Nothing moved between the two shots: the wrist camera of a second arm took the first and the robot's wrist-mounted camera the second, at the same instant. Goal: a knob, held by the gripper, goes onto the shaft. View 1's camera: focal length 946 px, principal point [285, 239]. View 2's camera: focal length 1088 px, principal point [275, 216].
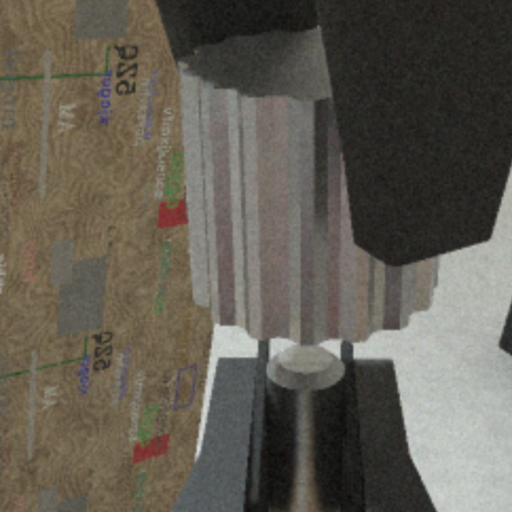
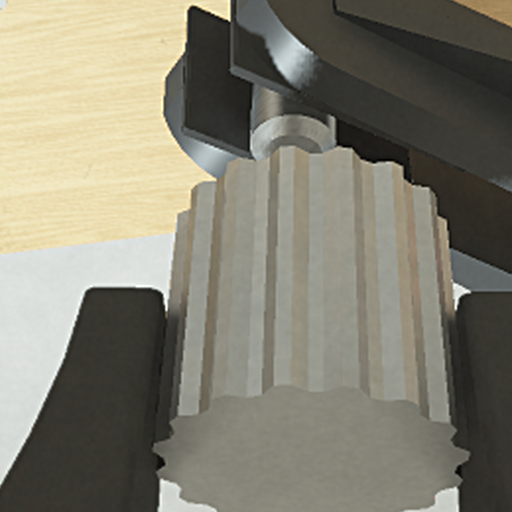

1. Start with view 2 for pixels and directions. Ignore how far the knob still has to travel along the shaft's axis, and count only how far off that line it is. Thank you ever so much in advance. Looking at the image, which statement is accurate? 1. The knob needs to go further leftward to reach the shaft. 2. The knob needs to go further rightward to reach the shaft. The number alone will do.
1

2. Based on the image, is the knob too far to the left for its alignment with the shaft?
No

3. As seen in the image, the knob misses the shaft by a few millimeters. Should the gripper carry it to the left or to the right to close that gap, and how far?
To the left, 1.7 mm
